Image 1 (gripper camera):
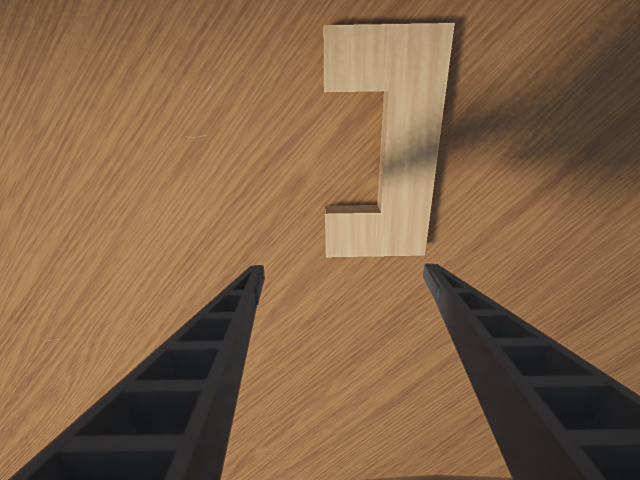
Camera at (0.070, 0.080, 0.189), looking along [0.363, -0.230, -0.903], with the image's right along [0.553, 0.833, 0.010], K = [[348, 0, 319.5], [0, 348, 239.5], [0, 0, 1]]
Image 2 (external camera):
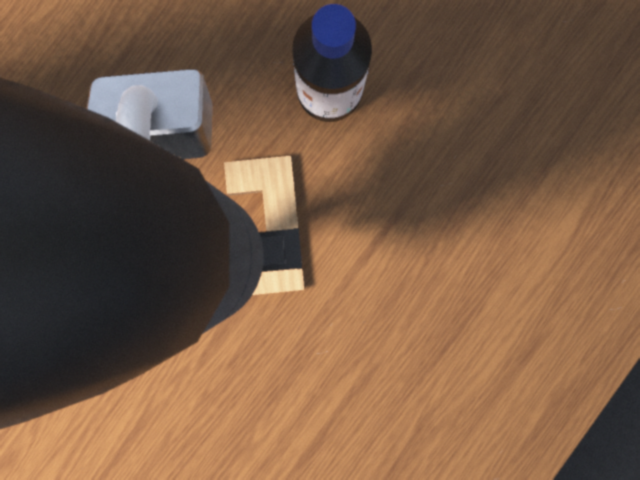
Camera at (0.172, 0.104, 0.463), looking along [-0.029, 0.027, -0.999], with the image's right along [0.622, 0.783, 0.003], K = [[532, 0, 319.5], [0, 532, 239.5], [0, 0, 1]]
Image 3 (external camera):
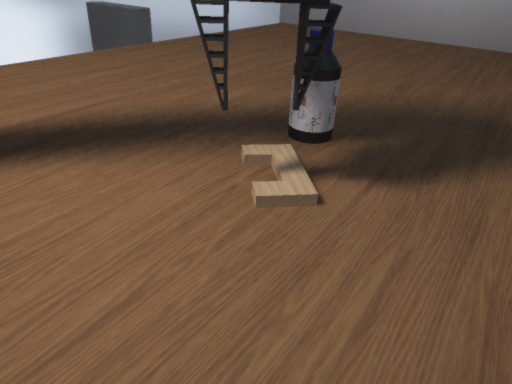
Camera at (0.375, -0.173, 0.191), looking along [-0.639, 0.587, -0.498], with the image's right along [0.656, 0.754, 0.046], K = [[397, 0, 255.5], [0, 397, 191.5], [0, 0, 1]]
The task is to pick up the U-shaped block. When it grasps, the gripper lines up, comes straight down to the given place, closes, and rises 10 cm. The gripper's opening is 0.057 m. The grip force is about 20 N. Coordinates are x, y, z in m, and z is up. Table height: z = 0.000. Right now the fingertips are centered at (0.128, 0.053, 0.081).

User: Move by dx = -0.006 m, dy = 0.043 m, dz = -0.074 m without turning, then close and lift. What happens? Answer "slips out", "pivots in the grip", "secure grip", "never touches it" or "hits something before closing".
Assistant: secure grip

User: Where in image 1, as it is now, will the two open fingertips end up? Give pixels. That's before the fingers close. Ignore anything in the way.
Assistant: (344, 149) and (454, 149)

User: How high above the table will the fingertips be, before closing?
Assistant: 0.007 m

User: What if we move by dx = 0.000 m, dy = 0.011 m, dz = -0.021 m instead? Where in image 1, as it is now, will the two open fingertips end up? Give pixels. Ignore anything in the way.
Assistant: (293, 232) and (434, 231)

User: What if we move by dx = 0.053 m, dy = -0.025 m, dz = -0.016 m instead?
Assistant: (295, 359) and (416, 358)

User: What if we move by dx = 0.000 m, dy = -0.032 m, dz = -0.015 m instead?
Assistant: (208, 290) and (344, 289)
